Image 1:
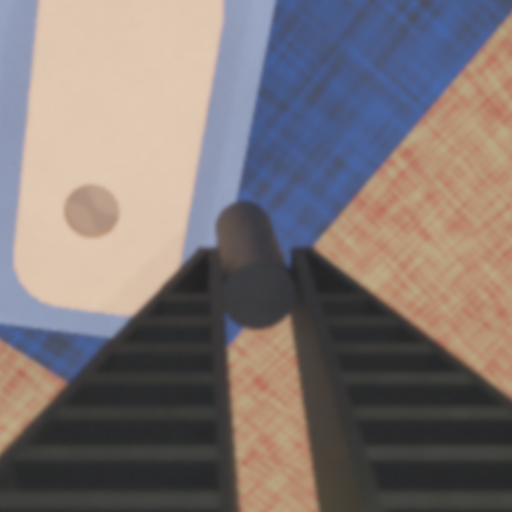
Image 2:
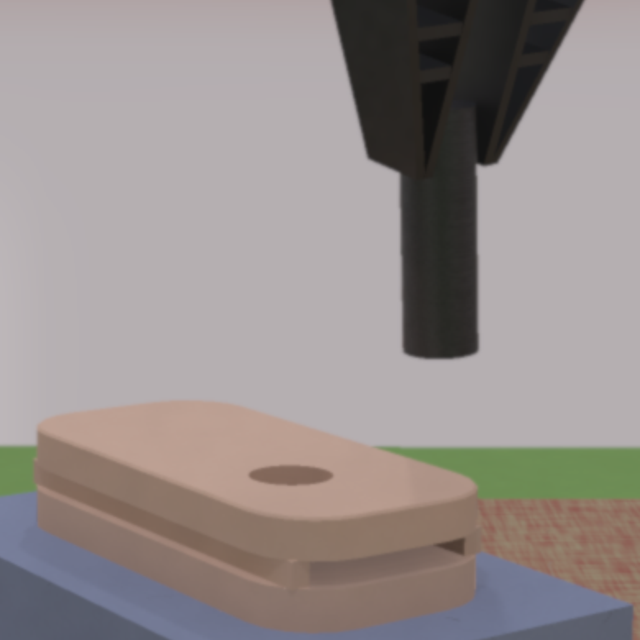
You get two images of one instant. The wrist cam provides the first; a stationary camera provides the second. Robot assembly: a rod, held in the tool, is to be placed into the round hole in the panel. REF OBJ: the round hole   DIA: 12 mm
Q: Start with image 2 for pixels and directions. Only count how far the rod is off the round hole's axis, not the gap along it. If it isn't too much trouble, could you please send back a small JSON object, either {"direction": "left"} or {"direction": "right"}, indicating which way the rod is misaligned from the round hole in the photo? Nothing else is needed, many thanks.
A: {"direction": "right"}

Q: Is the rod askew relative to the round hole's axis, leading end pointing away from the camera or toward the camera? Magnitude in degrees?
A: away, 4.1°

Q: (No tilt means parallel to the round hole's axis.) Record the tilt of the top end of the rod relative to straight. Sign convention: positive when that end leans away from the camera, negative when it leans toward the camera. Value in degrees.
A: -4.1°

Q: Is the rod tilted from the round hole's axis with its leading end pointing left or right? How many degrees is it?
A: right, 2.0°

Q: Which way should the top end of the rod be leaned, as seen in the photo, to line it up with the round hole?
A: Right

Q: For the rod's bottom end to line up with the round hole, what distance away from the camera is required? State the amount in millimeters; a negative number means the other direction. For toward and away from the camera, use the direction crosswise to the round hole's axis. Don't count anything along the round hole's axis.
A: -22

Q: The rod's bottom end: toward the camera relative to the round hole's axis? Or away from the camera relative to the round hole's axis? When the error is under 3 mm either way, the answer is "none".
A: away

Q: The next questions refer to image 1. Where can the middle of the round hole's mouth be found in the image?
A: [91, 211]

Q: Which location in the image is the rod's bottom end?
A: [243, 228]

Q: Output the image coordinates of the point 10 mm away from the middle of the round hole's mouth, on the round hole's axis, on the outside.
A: [89, 223]

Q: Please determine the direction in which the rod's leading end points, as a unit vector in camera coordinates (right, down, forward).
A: [0.00, -0.36, 0.93]

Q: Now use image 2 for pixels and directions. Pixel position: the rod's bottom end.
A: [440, 350]

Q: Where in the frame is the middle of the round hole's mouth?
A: [291, 475]

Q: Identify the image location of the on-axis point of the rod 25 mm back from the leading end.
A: [438, 185]

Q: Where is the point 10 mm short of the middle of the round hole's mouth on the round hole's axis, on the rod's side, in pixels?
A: [291, 405]

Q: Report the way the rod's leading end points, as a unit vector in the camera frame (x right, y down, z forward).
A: [0.02, 0.98, 0.20]

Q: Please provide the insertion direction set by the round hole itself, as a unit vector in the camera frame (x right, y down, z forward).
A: [-0.02, 0.99, 0.13]

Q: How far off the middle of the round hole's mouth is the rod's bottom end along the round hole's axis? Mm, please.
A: 14 mm

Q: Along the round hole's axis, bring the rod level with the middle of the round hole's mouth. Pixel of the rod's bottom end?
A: [438, 442]

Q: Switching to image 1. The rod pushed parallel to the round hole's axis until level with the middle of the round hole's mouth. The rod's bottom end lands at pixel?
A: [234, 211]
